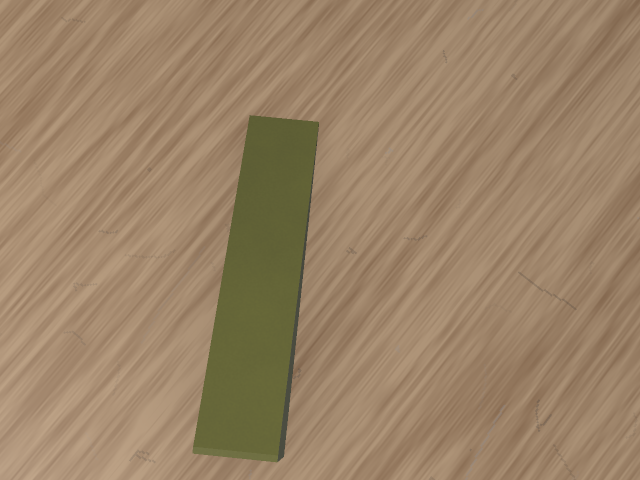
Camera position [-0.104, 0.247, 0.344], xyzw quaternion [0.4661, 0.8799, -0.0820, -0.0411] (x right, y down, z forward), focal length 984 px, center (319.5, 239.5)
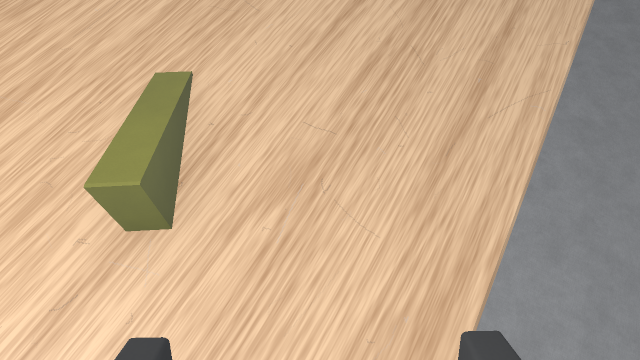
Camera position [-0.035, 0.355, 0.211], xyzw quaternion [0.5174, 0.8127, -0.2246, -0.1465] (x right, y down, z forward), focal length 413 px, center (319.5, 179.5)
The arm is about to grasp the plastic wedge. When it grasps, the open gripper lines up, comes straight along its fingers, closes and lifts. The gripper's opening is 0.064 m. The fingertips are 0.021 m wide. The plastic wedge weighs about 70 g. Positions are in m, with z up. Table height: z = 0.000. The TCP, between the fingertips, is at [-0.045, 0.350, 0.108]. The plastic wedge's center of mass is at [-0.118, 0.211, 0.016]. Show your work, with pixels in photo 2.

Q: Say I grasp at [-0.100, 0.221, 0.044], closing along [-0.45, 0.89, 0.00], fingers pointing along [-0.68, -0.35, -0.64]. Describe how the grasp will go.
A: Open fingertips: [59, 154] and [191, 151]
Their height above the table: 0.044 m
Way in: clear.
The fingers overlap it by 0.019 m from their tips.
Width at the pads: 0.025 m
Once gripped, the pads press on it head-on.
Weight: about 70 g
Center of mass: [150, 151]
The pads can hold that.
Answer: It's held firmly, and lifts cleanly.
